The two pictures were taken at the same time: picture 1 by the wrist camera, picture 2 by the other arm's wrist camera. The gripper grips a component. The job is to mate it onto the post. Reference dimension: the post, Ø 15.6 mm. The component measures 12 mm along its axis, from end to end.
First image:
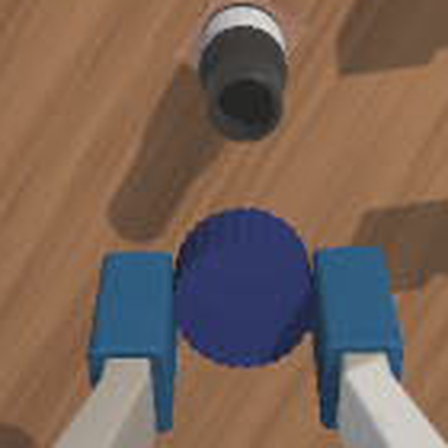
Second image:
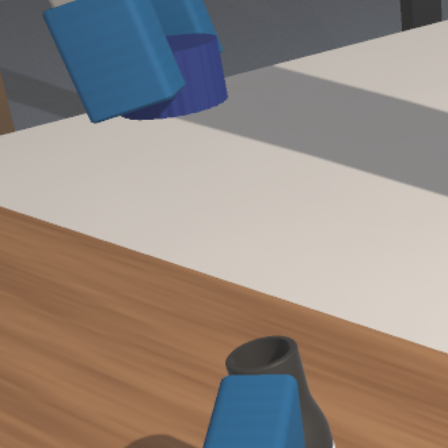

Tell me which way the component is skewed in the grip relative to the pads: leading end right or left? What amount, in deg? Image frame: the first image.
0 deg
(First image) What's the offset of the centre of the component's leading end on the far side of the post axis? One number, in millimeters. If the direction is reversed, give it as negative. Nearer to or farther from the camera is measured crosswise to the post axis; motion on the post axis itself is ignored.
4
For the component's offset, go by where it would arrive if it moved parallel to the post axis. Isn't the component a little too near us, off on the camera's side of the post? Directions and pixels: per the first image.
No
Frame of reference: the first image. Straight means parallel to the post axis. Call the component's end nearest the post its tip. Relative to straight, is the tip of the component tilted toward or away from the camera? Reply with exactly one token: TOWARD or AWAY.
AWAY
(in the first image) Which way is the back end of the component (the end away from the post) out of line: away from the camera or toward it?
Toward it
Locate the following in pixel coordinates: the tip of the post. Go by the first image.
(245, 109)
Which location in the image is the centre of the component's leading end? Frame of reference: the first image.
(242, 268)
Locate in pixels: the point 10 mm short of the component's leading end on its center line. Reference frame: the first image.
(243, 300)
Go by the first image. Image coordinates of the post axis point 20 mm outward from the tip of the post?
(248, 150)
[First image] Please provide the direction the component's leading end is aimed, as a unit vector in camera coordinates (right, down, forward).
[0.01, -0.34, 0.94]
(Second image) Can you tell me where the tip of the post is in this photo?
(260, 352)
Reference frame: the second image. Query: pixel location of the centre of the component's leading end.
(174, 105)
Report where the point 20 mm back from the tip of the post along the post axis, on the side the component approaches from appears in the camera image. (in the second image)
(237, 267)
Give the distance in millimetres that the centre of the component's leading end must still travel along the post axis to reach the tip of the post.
55 mm
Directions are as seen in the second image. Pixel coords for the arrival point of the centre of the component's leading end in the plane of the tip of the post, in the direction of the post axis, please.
(243, 351)
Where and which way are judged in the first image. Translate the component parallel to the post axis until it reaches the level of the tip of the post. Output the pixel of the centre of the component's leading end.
(236, 128)
